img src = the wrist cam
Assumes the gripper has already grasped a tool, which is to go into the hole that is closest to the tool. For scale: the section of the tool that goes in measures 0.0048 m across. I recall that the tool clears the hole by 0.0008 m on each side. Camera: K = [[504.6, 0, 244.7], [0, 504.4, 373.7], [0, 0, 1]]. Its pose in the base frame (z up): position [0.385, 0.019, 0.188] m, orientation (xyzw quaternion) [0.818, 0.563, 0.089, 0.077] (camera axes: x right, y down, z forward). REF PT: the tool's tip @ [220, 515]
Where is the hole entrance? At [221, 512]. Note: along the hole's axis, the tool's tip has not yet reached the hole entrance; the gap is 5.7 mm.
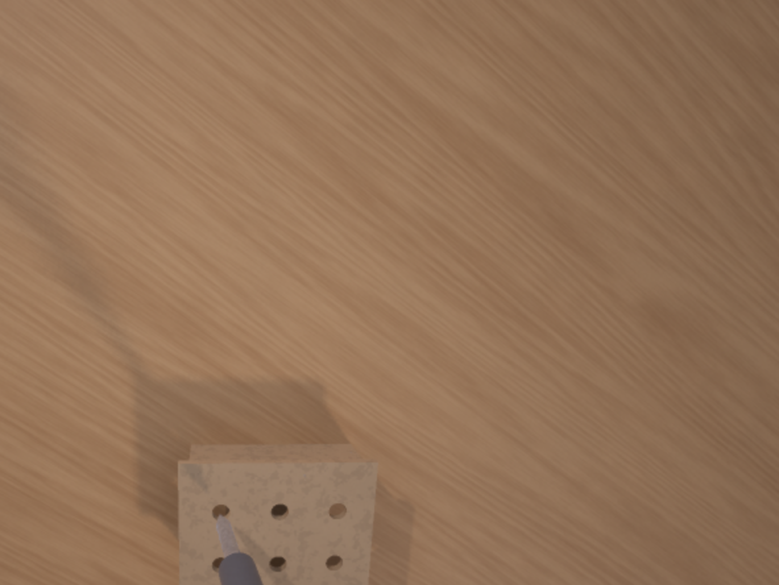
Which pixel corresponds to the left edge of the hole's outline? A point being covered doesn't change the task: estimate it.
[212, 513]
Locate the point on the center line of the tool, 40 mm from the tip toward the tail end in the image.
[240, 579]
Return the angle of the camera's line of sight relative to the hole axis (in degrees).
28 deg
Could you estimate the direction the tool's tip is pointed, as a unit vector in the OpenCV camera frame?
[-0.18, -0.16, 0.97]
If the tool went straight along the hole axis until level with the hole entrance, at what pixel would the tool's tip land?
[220, 507]
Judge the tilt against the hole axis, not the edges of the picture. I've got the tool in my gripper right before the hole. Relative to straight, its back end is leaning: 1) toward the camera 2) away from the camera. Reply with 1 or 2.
1
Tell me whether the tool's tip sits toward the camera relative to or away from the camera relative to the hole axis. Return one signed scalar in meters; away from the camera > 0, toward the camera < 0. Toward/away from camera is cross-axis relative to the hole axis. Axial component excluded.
-0.002
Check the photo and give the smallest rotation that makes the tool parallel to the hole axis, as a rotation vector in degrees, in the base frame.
[8, 1, 0]
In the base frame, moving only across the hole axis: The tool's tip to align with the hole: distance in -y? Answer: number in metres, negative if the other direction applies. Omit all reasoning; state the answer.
0.000
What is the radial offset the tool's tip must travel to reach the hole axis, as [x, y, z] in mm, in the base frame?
[2.0, -0.4, 0.0]
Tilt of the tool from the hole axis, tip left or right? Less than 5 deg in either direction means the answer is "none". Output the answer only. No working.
left
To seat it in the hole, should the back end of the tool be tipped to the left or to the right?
left
